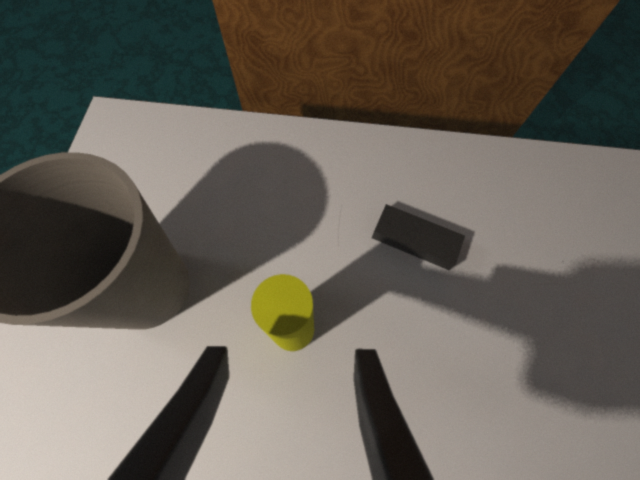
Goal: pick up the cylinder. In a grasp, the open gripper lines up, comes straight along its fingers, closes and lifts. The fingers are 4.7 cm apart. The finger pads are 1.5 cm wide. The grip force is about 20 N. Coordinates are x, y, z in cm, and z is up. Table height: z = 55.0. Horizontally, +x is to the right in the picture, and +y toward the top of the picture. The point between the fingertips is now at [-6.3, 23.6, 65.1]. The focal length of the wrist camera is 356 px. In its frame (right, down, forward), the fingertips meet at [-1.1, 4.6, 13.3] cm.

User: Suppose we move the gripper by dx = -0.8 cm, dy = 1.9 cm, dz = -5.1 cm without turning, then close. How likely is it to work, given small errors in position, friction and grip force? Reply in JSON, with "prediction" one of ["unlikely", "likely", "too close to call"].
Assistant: {"prediction": "likely"}

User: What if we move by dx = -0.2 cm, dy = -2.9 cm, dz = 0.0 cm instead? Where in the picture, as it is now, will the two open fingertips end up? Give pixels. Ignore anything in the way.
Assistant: [214, 453] and [351, 455]

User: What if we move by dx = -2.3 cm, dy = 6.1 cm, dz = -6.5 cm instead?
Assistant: [225, 263] and [302, 265]

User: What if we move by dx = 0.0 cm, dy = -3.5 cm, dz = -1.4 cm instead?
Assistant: [228, 464] and [354, 466]

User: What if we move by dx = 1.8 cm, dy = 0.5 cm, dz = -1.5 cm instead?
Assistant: [281, 352] and [393, 354]

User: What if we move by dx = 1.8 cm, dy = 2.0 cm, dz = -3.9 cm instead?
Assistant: [286, 324] and [380, 325]

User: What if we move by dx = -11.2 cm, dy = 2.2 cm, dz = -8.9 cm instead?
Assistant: [87, 333] and [161, 334]

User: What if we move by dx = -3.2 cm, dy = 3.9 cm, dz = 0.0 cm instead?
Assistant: [160, 263] and [273, 265]
